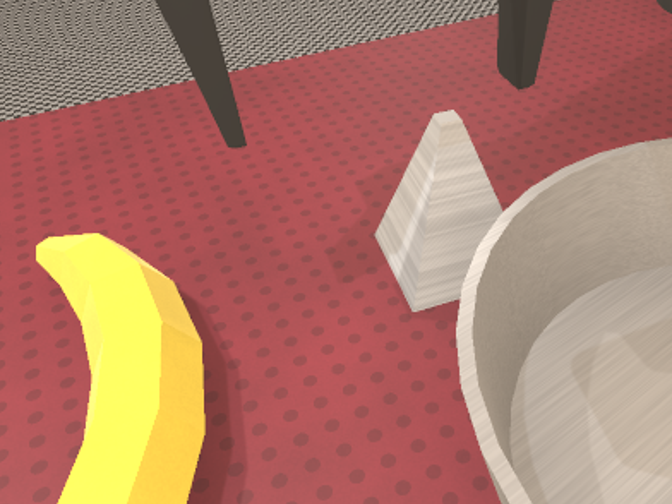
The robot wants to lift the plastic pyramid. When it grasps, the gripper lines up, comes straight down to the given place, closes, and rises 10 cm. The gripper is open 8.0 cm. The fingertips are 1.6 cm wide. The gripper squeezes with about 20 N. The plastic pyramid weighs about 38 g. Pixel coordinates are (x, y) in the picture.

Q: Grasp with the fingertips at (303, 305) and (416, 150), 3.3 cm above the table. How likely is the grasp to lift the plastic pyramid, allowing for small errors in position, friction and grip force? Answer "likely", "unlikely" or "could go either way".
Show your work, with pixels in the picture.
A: Way in: clear.
The fingers overlap it by 1.3 cm from their tips.
They only catch its edge, so the first finger pushes it aside.
Answer: unlikely
